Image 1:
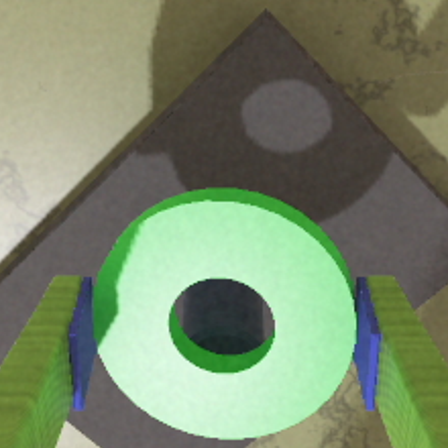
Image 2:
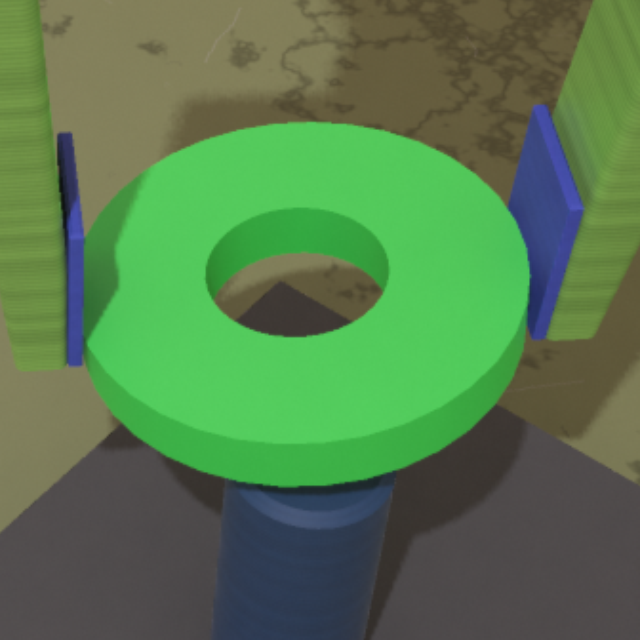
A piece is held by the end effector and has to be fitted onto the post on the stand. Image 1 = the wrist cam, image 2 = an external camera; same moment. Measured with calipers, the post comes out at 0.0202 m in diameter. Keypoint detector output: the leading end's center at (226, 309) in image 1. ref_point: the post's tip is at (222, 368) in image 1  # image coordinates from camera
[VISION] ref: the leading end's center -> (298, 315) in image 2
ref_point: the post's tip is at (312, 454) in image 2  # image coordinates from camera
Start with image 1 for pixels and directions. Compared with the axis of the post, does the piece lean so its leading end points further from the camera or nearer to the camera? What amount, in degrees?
further, 1°
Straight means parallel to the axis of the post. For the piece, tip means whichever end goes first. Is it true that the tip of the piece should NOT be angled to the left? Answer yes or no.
no
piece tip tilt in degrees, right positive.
7
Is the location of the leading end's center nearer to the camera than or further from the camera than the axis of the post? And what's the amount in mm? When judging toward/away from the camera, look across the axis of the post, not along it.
nearer, 17.7 mm
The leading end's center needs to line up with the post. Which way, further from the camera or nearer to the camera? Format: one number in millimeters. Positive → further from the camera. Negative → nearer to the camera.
17.7
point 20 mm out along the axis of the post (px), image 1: (222, 417)
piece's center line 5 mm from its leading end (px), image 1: (223, 320)
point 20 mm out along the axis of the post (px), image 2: (329, 340)
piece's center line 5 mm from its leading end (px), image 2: (297, 287)
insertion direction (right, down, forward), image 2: [0.03, 0.69, 0.72]
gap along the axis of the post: 5.6 mm
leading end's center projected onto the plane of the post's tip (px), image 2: (294, 346)
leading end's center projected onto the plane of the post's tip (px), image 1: (226, 297)
